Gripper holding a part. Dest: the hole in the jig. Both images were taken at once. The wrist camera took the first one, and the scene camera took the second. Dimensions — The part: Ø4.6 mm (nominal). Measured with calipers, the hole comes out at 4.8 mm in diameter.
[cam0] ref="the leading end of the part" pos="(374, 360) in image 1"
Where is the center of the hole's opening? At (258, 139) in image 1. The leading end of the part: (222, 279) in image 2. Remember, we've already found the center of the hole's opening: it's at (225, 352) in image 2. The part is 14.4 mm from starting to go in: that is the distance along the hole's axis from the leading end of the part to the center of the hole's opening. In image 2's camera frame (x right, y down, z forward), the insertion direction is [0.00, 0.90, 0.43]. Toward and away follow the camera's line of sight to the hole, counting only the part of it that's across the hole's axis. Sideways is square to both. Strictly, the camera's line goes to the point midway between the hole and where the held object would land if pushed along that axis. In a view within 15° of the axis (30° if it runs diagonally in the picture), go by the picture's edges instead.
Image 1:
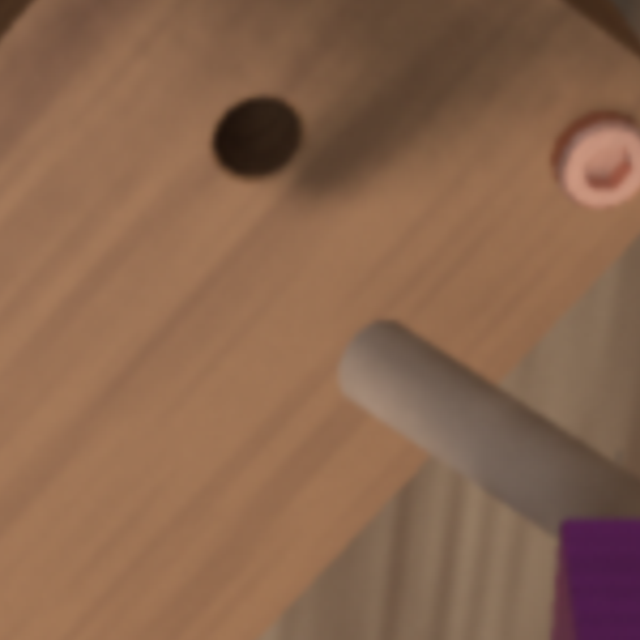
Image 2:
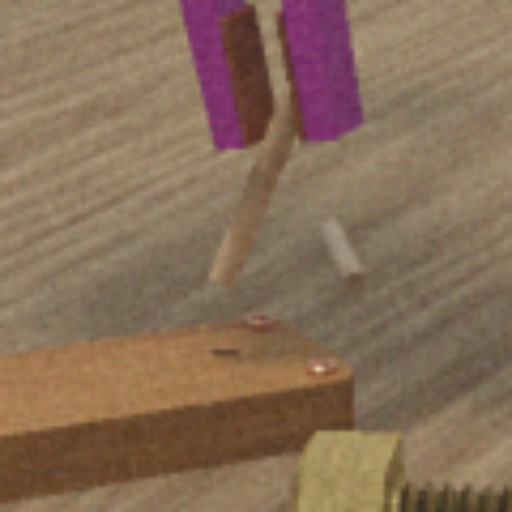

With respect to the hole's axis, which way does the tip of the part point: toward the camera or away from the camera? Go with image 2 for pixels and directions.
away
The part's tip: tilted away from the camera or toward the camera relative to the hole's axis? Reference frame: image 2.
away
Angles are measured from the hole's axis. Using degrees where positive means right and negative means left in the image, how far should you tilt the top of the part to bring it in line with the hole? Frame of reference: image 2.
-22°
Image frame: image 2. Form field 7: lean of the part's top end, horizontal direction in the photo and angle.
Right, 22°
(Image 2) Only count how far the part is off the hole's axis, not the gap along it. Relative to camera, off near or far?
Near
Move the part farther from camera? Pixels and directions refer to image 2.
Yes
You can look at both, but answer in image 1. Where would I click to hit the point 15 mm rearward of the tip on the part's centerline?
(574, 493)
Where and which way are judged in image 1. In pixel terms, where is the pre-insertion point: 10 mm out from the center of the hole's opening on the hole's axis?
(304, 231)
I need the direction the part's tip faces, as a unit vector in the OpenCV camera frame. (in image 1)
[-0.57, -0.38, 0.73]
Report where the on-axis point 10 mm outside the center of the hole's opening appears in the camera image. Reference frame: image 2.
(223, 294)
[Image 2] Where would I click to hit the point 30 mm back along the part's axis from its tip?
(287, 121)
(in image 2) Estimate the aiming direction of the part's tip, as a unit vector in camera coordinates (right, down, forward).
[-0.38, 0.76, 0.52]
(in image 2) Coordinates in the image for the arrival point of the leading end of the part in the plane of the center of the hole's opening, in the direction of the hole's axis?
(225, 363)
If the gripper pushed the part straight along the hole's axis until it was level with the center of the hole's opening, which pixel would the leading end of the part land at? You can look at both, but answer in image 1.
(304, 222)
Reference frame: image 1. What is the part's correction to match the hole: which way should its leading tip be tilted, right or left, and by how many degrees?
Right, 22 degrees
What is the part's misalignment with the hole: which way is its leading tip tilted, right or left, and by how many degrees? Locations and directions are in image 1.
Left, 22 degrees
